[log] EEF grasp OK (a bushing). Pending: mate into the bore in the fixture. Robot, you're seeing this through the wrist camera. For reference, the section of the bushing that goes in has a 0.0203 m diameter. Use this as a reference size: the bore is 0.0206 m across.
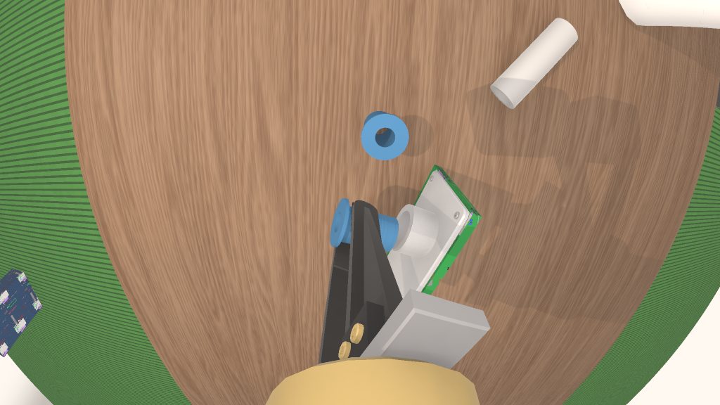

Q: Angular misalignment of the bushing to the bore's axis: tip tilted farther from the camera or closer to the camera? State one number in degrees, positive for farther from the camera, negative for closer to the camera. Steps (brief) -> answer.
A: If it were straight, the bushing would be seen about 70° from end-on
It's seen about 67° from end-on
Its tail end leans 70 - 67 = 3° closer to the camera, so its tip points farther from the camera
=> 3
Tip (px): (390, 234)
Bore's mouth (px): (401, 227)
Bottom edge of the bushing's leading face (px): (386, 251)
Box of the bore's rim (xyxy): [393, 210, 410, 244]
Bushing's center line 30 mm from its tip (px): (341, 222)
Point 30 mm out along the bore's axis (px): (354, 211)
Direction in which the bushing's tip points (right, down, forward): [0.93, 0.25, 0.27]

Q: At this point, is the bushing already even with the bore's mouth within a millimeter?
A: No
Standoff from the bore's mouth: 5.8 mm
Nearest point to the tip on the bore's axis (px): (392, 224)
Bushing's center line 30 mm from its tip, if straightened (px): (341, 218)
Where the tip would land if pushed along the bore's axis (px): (399, 237)
